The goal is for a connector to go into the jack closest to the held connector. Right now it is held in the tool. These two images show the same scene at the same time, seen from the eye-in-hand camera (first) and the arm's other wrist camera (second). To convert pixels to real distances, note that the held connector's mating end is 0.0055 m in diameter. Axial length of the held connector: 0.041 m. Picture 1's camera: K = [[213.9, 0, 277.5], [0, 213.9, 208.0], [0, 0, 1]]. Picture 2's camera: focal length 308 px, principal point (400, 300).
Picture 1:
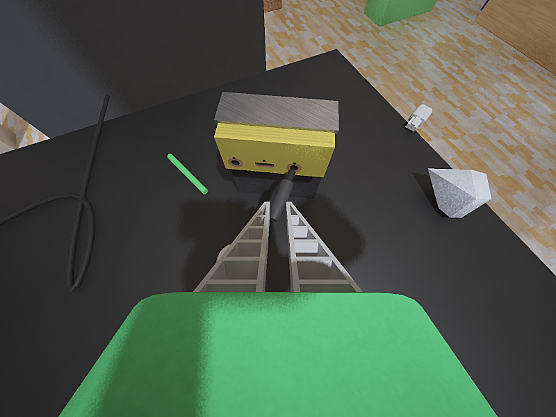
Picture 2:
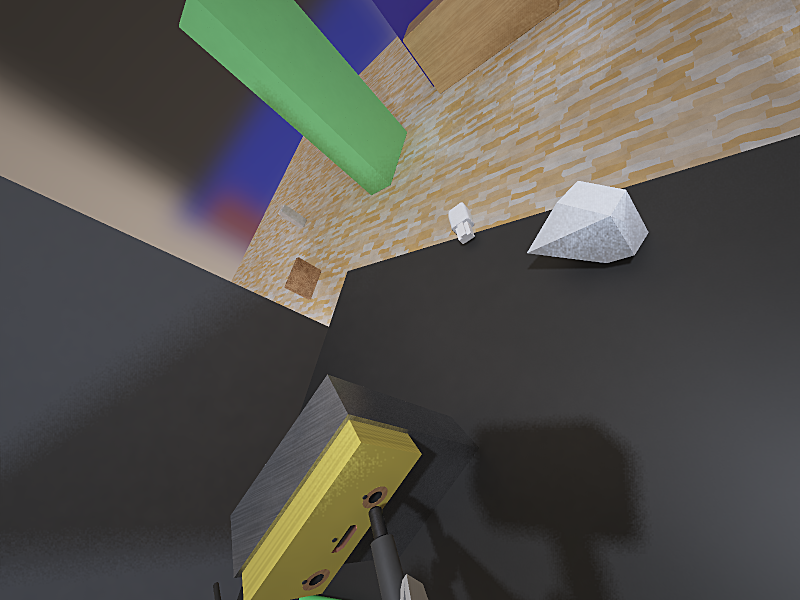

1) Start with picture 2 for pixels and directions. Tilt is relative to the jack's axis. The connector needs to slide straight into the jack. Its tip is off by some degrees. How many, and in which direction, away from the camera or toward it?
8 degrees, toward the camera.

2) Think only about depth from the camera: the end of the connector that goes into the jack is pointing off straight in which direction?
Toward the camera

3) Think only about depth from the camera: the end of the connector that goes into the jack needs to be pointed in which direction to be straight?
Away from the camera

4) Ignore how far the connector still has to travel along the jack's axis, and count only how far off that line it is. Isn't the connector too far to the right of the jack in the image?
No

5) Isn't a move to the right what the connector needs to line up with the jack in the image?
Yes

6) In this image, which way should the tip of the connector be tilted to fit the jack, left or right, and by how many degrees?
Left, 12 degrees

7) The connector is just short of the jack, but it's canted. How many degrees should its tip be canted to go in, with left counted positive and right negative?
+12°

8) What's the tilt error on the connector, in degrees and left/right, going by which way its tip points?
12° right
